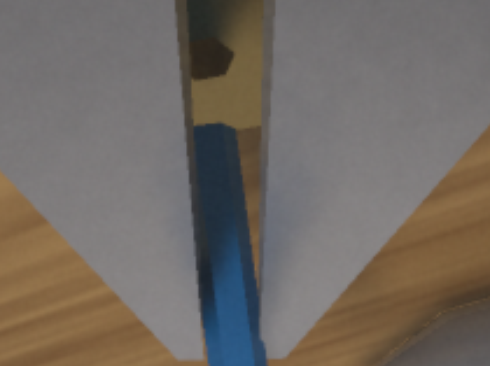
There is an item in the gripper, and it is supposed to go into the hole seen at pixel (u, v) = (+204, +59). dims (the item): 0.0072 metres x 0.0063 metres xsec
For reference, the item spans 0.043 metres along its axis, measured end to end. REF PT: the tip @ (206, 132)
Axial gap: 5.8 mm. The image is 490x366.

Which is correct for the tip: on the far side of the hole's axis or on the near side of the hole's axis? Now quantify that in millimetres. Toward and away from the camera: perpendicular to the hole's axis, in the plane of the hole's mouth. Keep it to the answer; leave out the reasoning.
5.8 mm to the far side
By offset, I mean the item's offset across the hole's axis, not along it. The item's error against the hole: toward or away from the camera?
Away
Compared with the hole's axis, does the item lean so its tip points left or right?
left
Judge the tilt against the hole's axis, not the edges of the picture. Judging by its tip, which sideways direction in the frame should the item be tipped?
Right
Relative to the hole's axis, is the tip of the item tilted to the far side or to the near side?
near side
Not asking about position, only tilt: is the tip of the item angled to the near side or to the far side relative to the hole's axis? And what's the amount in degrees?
20° to the near side
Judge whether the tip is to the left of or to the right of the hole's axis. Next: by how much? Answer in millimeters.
0.5 mm left
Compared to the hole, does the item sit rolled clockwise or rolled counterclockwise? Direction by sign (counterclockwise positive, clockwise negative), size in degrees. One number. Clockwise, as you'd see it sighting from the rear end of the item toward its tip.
-11
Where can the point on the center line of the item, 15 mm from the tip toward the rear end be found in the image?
(223, 254)
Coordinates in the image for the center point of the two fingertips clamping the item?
(231, 341)
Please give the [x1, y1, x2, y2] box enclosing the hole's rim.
[175, 38, 234, 80]
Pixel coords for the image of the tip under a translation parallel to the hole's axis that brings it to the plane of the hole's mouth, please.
(203, 93)
